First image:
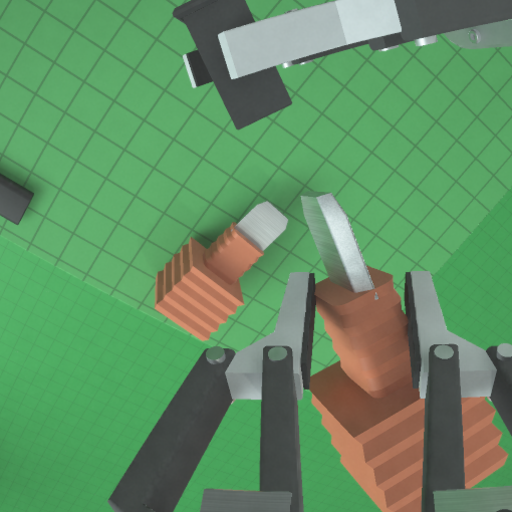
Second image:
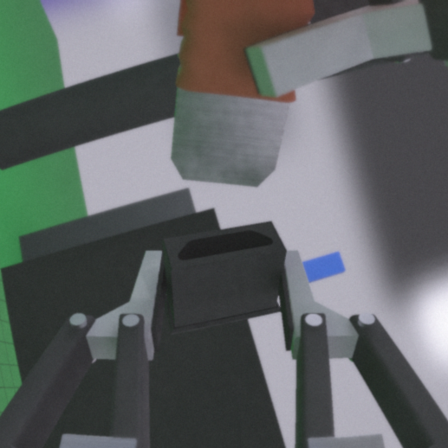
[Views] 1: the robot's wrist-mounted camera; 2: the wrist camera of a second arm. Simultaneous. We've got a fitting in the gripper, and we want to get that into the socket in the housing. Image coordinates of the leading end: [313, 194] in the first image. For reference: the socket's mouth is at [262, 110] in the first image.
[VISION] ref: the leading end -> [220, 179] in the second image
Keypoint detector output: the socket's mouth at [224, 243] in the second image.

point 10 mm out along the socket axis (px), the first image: [279, 145]
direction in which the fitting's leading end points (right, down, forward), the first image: [-0.34, -0.89, -0.31]
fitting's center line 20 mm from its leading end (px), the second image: [231, 108]
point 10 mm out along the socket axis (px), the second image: [225, 218]
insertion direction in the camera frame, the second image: [-0.02, 0.70, 0.71]
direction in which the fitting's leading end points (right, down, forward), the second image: [-0.12, 0.77, 0.63]
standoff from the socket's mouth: 26.1 mm
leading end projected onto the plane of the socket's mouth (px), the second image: [217, 251]
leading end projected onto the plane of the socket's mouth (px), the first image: [271, 104]
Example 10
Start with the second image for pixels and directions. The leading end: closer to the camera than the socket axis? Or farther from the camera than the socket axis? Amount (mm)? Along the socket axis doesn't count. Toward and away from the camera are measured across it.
3.4 mm closer
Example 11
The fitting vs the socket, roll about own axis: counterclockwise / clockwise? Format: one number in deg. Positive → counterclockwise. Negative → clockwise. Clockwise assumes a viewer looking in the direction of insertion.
-15
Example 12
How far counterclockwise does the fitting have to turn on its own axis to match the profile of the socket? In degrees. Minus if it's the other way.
15
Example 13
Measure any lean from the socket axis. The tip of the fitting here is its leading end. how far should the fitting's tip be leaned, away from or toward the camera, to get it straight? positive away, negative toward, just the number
+6°
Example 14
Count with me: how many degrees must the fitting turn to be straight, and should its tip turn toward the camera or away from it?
6 degrees, away from the camera.
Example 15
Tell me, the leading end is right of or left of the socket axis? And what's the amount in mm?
1.9 mm left
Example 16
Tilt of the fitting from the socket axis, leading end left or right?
left
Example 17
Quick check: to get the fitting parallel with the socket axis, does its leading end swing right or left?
right
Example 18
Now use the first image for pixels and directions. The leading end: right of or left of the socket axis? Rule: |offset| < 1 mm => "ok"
right
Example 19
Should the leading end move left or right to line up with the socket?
left
